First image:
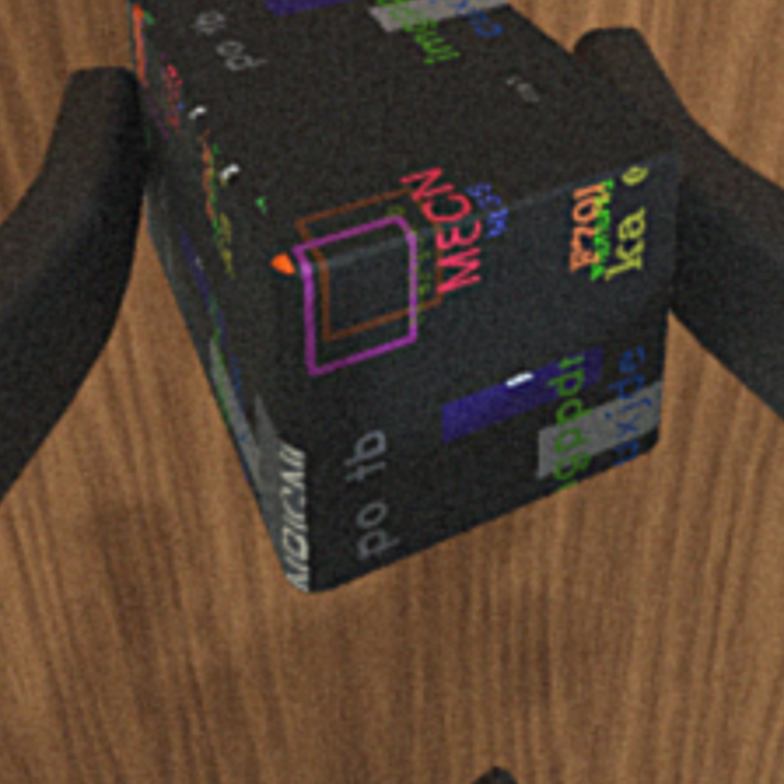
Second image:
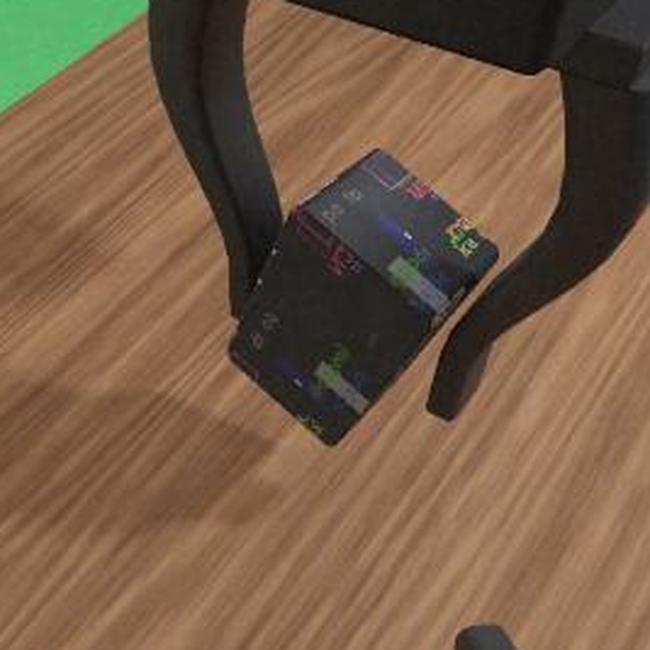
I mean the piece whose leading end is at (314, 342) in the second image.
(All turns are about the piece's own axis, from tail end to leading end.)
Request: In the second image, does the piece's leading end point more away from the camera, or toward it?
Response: toward
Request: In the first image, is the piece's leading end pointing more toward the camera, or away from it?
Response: away
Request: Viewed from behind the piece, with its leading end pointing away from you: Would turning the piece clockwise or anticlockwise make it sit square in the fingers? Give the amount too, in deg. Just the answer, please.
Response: clockwise, 20 deg
